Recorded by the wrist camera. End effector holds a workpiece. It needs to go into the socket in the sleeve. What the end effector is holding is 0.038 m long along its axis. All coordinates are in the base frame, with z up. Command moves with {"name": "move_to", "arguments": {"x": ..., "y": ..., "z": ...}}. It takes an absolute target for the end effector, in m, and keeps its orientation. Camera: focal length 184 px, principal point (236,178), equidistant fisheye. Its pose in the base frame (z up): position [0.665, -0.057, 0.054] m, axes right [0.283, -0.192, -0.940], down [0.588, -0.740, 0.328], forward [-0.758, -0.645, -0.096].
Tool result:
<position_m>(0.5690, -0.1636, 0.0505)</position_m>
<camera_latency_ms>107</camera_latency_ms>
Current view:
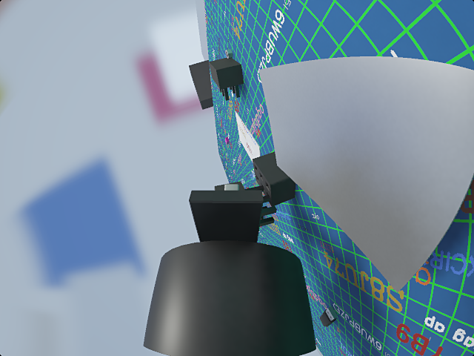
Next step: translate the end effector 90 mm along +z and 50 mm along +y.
{"name": "move_to", "arguments": {"x": 0.5690, "y": -0.1136, "z": 0.1405}}
